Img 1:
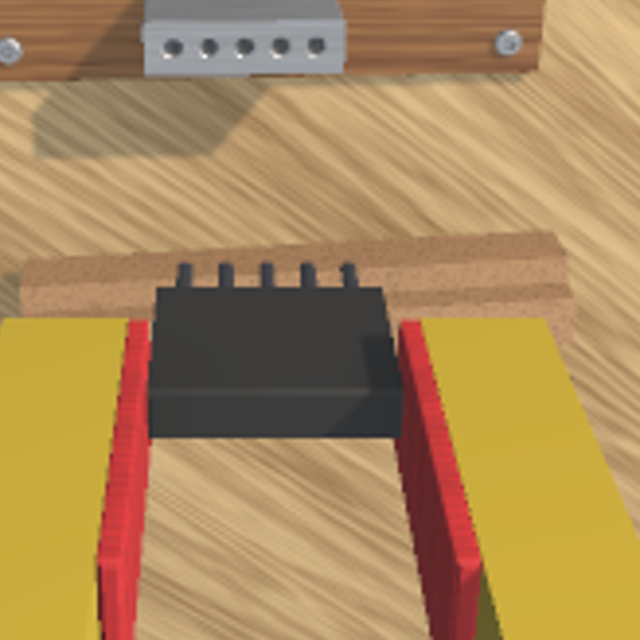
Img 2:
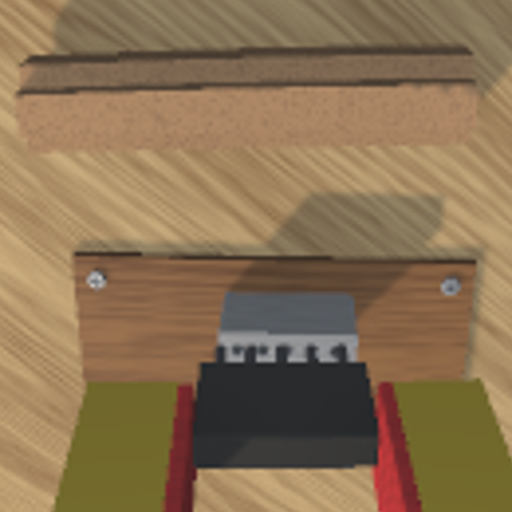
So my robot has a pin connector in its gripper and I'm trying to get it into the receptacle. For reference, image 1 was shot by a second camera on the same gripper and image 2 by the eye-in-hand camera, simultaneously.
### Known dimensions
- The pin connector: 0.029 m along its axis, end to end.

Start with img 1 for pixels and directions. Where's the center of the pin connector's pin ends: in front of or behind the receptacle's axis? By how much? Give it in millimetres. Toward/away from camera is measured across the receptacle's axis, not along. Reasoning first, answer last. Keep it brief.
Img 1: leading end at [266, 268], receptacle at [244, 48]
Img 2: leading end at [280, 348], receptacle at [287, 351]
Let g be the gap along the axis, d the offset away from img 1's camera, and s the offset to the right in img 1
s ≈ -1.4 mm
In img 1 it looks 27.8 mm out along the axis: 0.37 g + 0.93 d + 0.01 s = 27.8
In img 2 it looks -0.4 mm out along the axis: 0.53 g - 0.84 d + 0.12 s = -0.4
Solving: g = 28.8 mm, d = 18.4 mm
Answer: Behind, 18.4 mm

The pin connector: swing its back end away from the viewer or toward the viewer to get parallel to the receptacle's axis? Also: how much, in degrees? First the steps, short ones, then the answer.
Leading end at [266, 268]
20 mm back along its center line: [272, 365]
If it were straight, that would be at [280, 365]
The difference has a component of 1.5 px toward the viewer
At about 7.57 px/mm, that's 1.5 / 7.57 = 0.2 mm
Its back end leans asin(0.2 / 20) = 1° that way, so its leading end points away from the viewer
Answer: Away, 1°

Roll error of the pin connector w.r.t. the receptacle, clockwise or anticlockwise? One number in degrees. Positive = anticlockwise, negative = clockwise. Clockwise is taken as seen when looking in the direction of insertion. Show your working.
Across its leading end, its midline runs from [177, 268] to [355, 268]
Matched to the receptacle, that would run from [177, 268] to [355, 268]
So it's rolled about 0°
Answer: 0
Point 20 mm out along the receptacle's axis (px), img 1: [253, 105]
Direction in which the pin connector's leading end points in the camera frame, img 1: [0.00, -0.35, 0.94]
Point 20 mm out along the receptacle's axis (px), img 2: [286, 407]
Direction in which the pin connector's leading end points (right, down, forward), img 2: [0.00, -0.35, 0.94]
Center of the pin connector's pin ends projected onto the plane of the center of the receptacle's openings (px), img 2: [283, 271]
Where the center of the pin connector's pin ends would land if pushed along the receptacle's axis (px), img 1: [252, 163]

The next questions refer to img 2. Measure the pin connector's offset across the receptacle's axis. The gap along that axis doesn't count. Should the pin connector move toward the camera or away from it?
away
